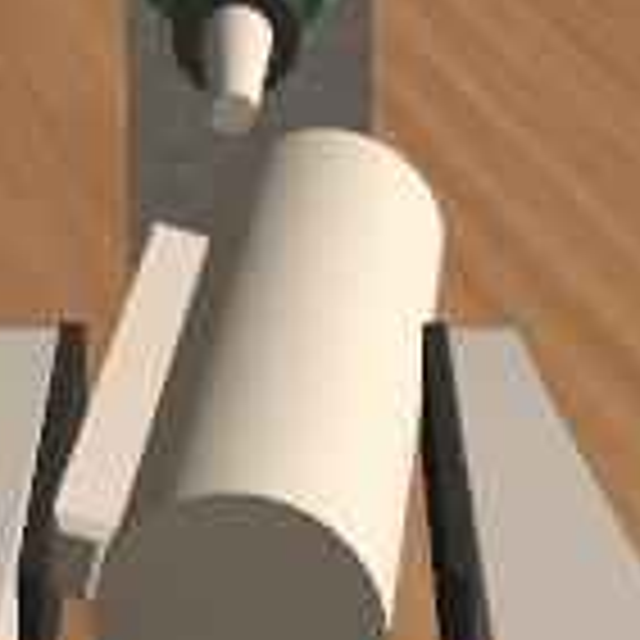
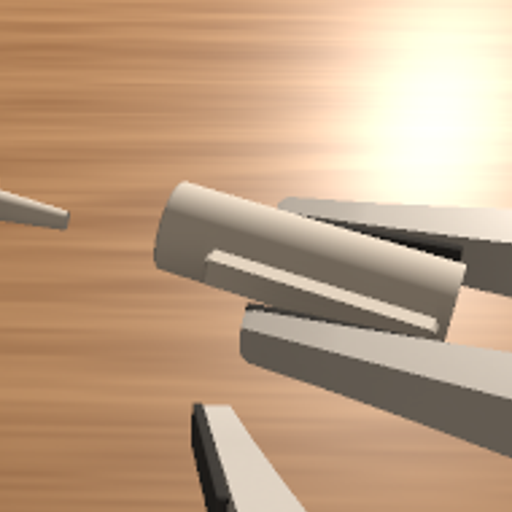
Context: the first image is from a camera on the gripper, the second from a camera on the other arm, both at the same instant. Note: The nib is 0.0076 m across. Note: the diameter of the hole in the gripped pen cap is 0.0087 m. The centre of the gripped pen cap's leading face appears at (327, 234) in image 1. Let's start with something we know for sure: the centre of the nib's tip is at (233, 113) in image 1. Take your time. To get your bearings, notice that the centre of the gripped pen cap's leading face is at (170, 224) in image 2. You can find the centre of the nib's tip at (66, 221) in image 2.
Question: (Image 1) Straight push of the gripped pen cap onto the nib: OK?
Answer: No. Swing the gripped pen cap's back end 6° right, pivoting on its leading end. Shift the gripped pen cap 4.6 mm left and 1.2 mm to the near side. Then guide it straight on.
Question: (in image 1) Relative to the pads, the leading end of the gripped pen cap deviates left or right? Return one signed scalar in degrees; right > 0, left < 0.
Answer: 6
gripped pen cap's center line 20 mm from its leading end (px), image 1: (279, 447)
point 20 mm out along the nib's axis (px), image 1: (225, 292)
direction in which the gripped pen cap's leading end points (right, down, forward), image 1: [0.11, -0.23, 0.97]
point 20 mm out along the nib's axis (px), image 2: (233, 259)
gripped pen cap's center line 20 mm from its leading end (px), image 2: (335, 276)
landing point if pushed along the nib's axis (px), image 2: (79, 204)
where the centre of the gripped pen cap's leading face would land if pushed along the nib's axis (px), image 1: (324, 136)
